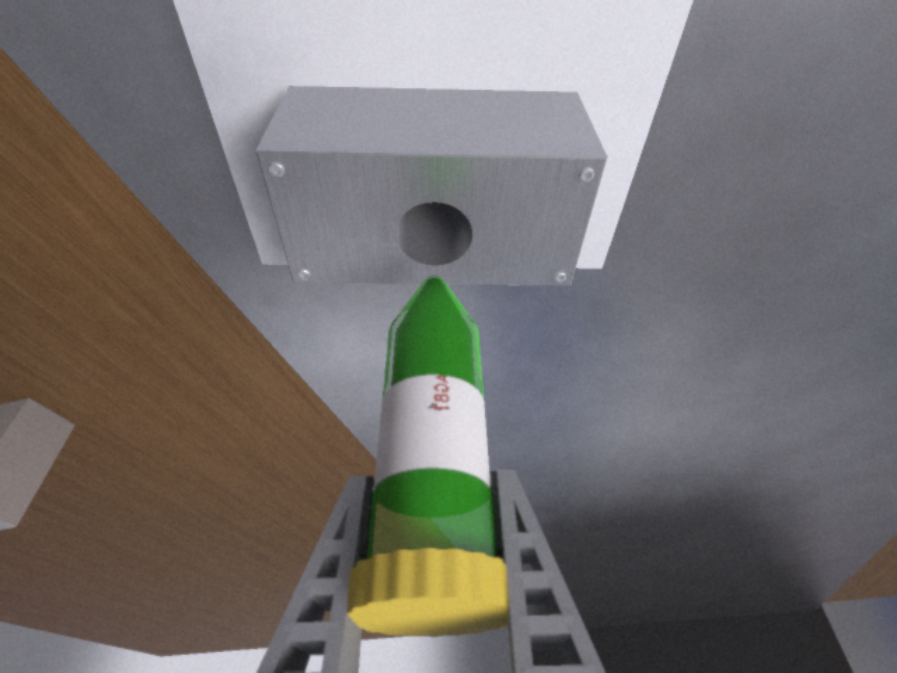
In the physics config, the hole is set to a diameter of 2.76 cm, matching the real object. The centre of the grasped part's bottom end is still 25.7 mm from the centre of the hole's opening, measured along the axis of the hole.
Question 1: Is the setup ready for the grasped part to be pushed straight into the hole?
Yes. It's lined up and straight, so guide it straight in.

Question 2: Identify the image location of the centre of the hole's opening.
(434, 235)

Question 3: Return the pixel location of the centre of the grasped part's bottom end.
(434, 282)

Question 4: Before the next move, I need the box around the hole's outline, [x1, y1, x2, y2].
[396, 202, 472, 265]

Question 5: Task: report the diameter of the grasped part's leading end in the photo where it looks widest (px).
20 px

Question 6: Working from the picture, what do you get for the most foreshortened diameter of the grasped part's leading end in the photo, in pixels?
15 px

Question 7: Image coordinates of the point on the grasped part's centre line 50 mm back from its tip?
(433, 412)

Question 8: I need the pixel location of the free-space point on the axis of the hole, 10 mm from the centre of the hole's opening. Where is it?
(434, 253)

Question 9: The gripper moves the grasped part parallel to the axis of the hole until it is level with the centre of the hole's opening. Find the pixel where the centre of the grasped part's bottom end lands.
(434, 235)

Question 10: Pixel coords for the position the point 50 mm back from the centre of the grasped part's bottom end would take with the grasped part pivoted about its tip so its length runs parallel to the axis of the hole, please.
(432, 412)
